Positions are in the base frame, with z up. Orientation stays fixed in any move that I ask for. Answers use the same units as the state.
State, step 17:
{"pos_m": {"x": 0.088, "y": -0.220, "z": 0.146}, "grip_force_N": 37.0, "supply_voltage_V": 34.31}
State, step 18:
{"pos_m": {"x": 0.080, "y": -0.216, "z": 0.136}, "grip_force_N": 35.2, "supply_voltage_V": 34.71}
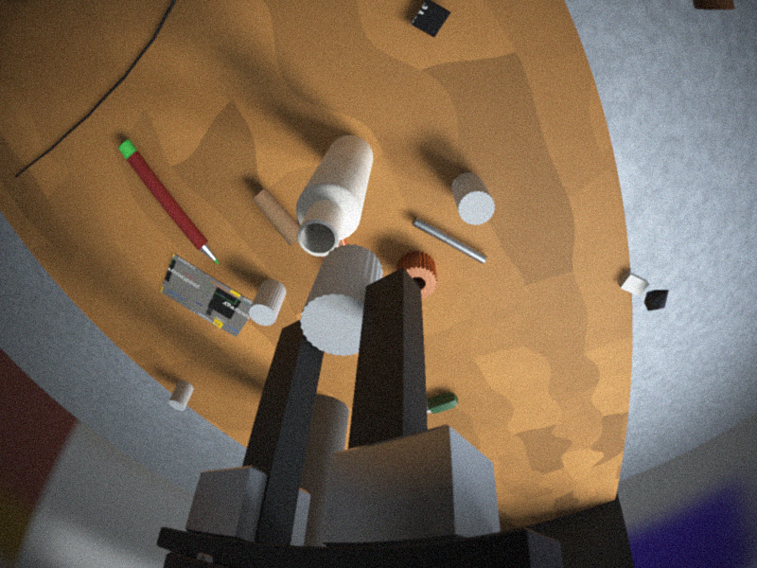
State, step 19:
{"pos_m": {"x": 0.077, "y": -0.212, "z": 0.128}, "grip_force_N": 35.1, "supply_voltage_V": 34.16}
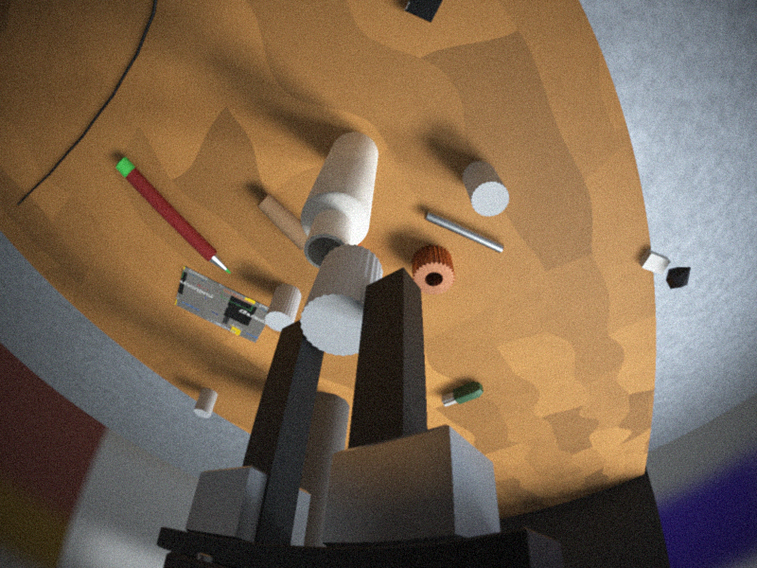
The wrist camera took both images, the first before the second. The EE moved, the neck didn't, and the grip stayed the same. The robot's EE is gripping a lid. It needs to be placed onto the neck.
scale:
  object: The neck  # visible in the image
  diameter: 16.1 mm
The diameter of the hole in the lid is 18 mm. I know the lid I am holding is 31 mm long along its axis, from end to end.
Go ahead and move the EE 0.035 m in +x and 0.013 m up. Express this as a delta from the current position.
{"x": 0.035, "y": 0.000, "z": 0.013}
